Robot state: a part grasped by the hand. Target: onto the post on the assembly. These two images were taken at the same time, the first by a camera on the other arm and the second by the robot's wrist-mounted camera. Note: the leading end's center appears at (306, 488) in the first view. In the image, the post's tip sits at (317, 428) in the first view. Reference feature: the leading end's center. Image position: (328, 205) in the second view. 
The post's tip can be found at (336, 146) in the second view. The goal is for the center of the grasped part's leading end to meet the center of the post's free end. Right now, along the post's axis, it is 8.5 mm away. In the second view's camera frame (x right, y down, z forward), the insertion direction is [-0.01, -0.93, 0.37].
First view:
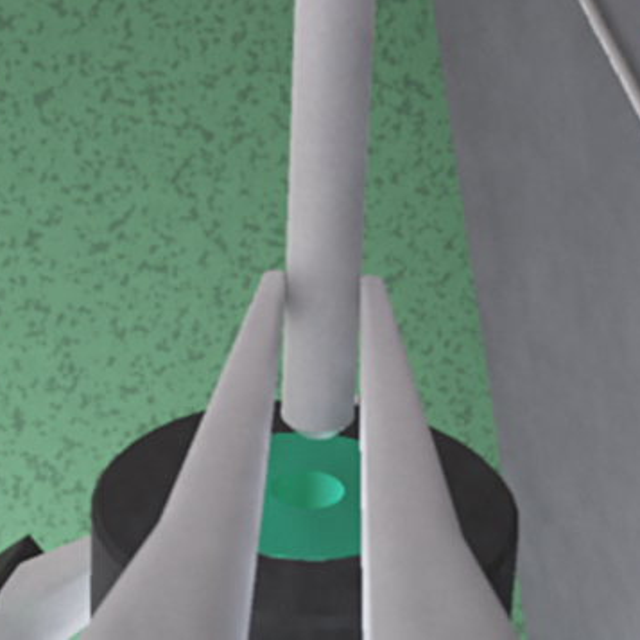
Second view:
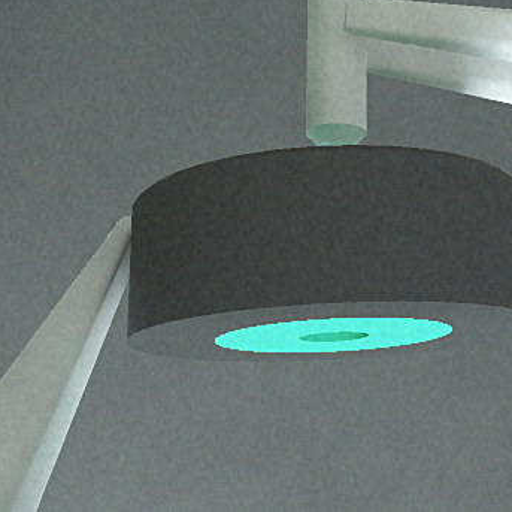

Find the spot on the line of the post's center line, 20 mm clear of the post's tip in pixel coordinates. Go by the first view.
(310, 580)
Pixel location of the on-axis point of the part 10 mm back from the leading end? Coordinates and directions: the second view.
(332, 282)
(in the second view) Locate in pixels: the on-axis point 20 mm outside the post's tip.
(335, 295)
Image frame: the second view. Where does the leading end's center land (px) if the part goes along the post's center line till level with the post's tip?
(329, 143)
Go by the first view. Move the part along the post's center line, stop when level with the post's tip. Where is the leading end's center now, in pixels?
(309, 423)
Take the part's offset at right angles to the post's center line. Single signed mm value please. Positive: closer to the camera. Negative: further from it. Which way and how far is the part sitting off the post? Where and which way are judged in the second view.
1.1
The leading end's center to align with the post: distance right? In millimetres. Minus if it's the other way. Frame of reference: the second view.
0.9
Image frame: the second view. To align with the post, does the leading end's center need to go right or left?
Right
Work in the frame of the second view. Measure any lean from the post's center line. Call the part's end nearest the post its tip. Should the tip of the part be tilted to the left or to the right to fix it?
The tip should be tilted to the right.
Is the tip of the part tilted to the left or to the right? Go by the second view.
The tip is tilted to the left.
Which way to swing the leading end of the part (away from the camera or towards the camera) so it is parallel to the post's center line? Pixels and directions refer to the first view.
Towards
